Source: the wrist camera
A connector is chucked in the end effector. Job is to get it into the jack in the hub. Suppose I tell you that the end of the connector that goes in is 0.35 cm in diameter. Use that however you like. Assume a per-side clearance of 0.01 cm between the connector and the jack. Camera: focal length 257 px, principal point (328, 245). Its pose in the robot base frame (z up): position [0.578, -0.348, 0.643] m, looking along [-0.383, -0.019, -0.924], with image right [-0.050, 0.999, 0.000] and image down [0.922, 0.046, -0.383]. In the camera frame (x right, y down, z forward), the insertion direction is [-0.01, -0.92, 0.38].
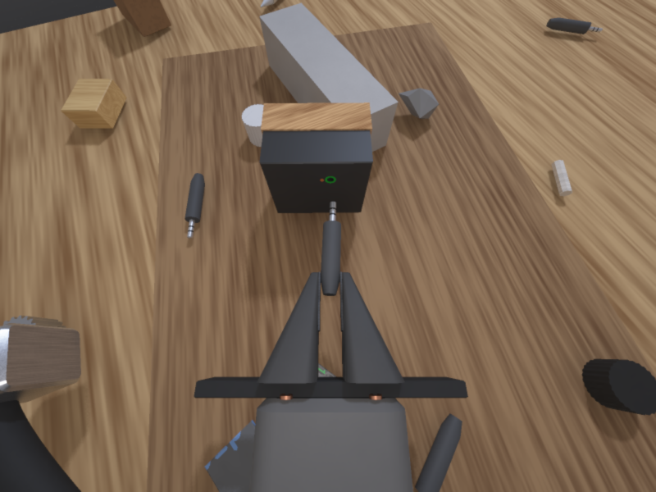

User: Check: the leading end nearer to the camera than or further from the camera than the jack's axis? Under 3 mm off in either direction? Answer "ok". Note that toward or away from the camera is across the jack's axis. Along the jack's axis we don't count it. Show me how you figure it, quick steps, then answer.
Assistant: Leading end at (333, 202), jack at (330, 179)
Gap along the axis ≈ 9.7 mm
Pushed straight in, it lands at (332, 187)
Its miss has a component of 8.3 px further from the camera
Scale that way ≈ 1.08 px/mm
Offset = 8.3 / 1.08 = 7.7 mm
Final answer: further

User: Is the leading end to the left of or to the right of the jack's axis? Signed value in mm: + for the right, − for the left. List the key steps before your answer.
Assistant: Leading end at (333, 202), jack at (330, 179)
Gap along the axis ≈ 9.7 mm
Pushed straight in, it lands at (332, 187)
Its miss has a component of 2.1 px to the right
Scale that way ≈ 1.78 px/mm
Offset = 2.1 / 1.78 = 1.2 mm
Final answer: 1.2

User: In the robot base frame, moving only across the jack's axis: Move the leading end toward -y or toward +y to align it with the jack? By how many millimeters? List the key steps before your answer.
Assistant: Move to the right ≈ -1.2 mm, along [-0.06, 1.00, 0.02]
Move further from the camera ≈ -7.6 mm, along [0.00, 0.02, -1.00]
y: -1.2 × 1.0 + -7.6 × 0.02 = -1.4 mm
Final answer: 1.4 mm -y

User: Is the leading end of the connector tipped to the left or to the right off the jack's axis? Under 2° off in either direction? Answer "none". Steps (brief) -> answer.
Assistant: Leading end at (333, 202)
50 mm back along its center line: (329, 290)
If it were straight, that would be at (334, 290)
The difference has a component of 5.2 px to the left
At about 2.06 px/mm, that's 5.2 / 2.06 = 2.5 mm
Its tail end leans asin(2.5 / 50) = 3° that way, so its leading end points to the right
Final answer: right

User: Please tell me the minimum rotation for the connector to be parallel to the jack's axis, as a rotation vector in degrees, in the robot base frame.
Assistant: [0, 0, 3]

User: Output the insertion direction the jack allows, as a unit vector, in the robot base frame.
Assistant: [-1.00, -0.06, 0.00]

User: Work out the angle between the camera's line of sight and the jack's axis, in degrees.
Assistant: 53

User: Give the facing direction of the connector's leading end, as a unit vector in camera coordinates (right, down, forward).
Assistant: [0.04, -0.92, 0.38]

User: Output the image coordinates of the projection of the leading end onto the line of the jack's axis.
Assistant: (330, 194)
